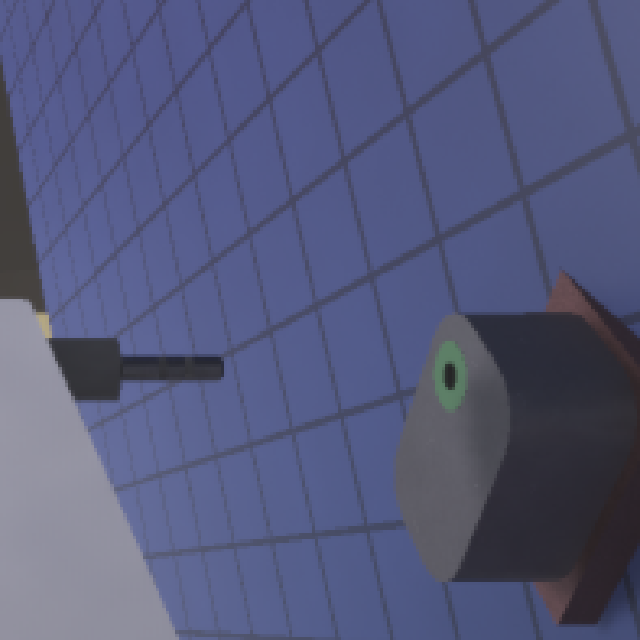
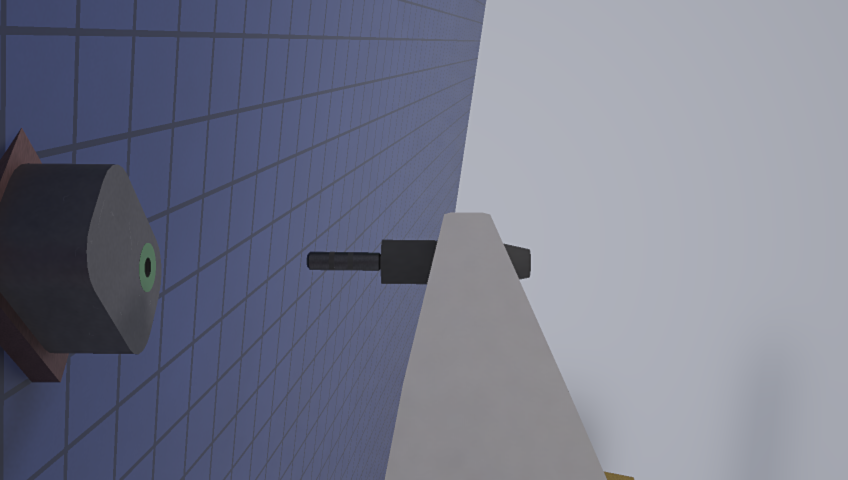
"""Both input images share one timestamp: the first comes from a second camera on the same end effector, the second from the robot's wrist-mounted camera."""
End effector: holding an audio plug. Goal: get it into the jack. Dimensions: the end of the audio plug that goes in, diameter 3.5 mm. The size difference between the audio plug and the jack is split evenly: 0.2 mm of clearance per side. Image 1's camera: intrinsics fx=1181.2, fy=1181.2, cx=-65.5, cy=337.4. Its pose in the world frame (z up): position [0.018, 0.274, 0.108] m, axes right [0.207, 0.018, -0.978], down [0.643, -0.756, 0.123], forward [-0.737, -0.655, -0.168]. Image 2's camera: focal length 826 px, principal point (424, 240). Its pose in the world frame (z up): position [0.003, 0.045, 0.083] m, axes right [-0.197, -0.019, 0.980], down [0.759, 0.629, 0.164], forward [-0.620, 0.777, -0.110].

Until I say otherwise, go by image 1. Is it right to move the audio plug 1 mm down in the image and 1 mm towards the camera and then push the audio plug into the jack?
Yes. It's already straight, so go ahead.
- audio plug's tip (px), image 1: (222, 368)
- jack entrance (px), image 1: (450, 376)
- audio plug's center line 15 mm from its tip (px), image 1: (108, 369)
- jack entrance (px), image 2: (147, 267)
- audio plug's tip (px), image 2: (307, 260)
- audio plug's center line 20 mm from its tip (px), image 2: (413, 262)
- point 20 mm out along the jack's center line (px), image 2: (254, 268)
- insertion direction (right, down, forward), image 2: [-1.00, -0.01, 0.00]
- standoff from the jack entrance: 30 mm
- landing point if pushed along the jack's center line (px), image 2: (149, 258)
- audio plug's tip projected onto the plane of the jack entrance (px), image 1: (444, 366)
